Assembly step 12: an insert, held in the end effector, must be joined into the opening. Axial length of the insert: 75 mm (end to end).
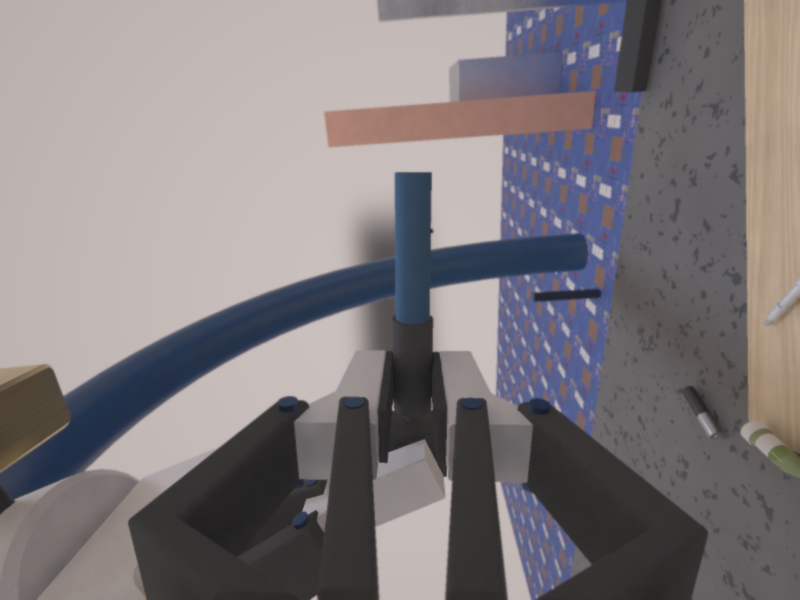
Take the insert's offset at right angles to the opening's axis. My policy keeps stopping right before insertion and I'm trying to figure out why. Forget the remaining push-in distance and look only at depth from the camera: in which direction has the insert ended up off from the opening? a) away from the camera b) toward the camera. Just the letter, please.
b
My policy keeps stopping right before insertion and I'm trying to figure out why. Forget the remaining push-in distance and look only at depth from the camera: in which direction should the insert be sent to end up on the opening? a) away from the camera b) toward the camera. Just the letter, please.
a
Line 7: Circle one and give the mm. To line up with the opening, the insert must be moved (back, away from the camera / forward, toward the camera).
Back, away from the camera, 4.0 mm
